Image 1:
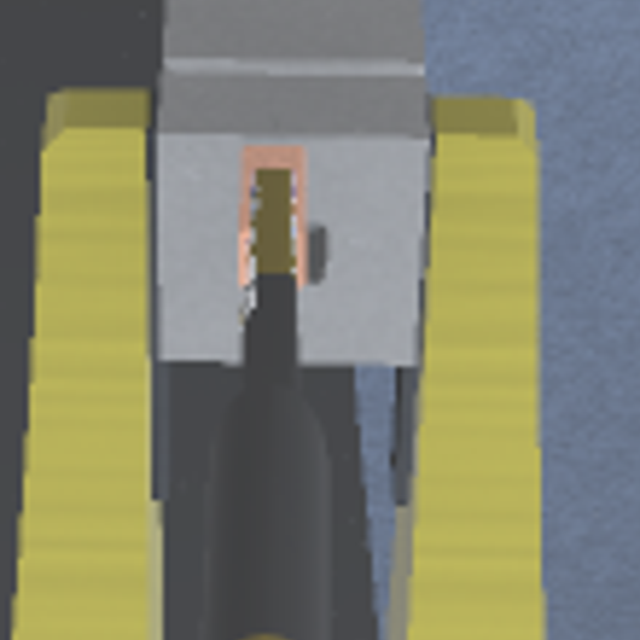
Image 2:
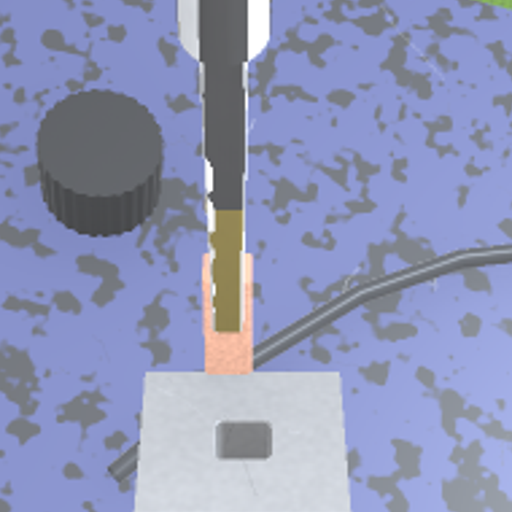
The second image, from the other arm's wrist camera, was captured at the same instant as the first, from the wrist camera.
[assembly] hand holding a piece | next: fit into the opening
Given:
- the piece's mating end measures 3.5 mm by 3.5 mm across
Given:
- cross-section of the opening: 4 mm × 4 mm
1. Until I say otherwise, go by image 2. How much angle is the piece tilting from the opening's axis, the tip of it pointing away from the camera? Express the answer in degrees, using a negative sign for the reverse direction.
0
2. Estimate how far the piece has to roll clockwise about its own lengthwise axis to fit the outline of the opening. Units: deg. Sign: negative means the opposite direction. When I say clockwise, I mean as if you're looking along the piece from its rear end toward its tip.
0
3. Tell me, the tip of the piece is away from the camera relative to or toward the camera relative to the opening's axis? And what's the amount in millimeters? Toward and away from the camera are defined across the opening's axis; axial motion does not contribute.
6.6 mm away
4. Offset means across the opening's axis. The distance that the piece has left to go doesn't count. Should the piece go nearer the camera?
Yes
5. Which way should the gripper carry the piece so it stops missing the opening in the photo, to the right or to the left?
It should carry it to the right.
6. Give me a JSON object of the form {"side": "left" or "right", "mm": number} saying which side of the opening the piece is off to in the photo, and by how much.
{"side": "left", "mm": 1.0}
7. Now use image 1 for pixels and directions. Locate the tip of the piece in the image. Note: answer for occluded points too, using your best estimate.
(273,172)
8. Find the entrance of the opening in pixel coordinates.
(290,253)
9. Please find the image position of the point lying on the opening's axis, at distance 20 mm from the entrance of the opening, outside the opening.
(288,465)
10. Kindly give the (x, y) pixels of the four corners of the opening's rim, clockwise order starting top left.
(255,222), (326,223), (323,283), (254,282)
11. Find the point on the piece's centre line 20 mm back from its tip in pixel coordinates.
(269,384)
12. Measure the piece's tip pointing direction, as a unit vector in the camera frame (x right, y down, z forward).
[0.02, -0.71, 0.70]
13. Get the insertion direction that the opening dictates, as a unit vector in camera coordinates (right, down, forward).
[0.02, -0.71, 0.70]
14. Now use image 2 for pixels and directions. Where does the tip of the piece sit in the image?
(228,360)
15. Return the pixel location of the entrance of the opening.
(242,439)
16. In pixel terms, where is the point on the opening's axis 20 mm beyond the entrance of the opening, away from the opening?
(242,211)
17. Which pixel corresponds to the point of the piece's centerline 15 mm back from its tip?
(226,192)
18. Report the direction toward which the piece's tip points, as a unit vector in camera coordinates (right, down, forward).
[0.00, 0.71, 0.71]
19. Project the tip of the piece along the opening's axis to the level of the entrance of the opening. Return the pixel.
(228,380)
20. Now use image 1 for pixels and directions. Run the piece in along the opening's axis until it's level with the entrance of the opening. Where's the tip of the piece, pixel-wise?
(273,152)
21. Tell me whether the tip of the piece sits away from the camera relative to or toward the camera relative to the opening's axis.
toward
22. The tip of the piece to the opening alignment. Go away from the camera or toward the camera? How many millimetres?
6.6 mm away
